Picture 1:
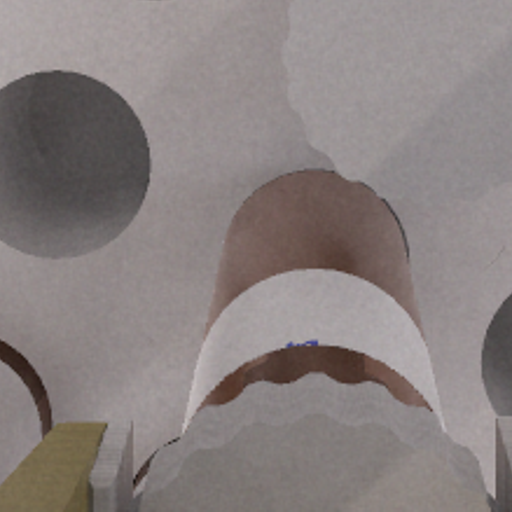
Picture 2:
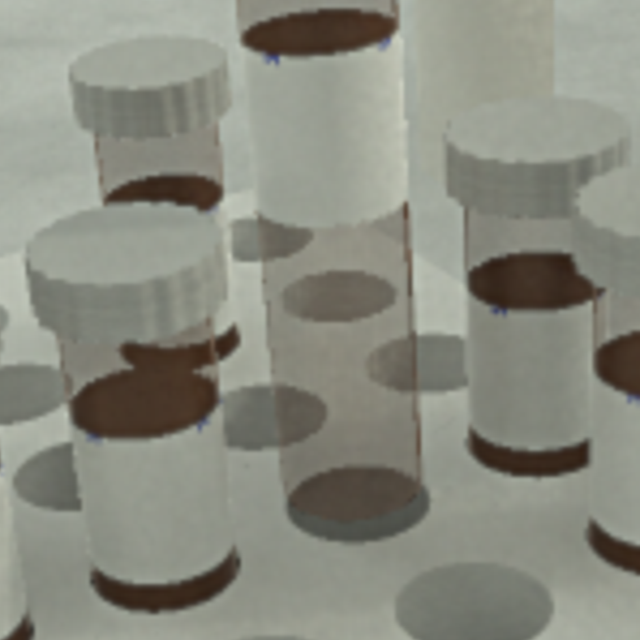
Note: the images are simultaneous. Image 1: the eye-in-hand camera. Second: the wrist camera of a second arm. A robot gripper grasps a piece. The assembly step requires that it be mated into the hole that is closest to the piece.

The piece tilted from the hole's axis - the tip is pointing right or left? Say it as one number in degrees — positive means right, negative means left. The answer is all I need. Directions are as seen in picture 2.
1
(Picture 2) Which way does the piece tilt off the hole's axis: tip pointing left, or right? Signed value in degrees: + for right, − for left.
1
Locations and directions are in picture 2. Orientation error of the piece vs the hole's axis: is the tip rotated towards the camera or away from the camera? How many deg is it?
towards, 1°
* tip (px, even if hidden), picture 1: (313, 261)
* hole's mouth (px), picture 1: (315, 263)
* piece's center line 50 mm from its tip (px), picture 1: (314, 369)
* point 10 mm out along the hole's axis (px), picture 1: (313, 280)
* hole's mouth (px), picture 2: (358, 502)
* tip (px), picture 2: (353, 488)
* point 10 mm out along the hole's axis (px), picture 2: (355, 456)
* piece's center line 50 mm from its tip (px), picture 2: (334, 233)
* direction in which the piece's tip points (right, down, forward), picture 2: [0.09, 0.86, 0.50]
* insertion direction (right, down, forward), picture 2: [0.08, 0.85, 0.52]
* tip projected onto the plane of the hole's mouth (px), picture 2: (354, 506)
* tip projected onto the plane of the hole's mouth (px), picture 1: (314, 254)
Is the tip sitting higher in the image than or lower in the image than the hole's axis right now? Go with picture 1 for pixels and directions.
higher
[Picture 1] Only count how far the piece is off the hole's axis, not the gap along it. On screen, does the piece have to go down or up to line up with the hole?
Down
